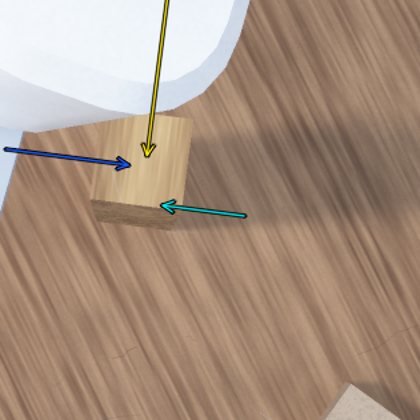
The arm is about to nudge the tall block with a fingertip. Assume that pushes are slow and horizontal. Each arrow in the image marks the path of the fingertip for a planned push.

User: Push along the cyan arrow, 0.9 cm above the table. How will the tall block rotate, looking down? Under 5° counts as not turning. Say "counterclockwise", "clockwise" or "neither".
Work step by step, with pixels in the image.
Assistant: The push goes from (244, 216) to (162, 205).
In the image, it goes mostly left.
The center of mass is at (140, 175). Projected to the push's height, it's at (139, 186).
The push's line passes below the center of mass.
Pushing left, below the center of mass, turns it clockwise.
Answer: clockwise
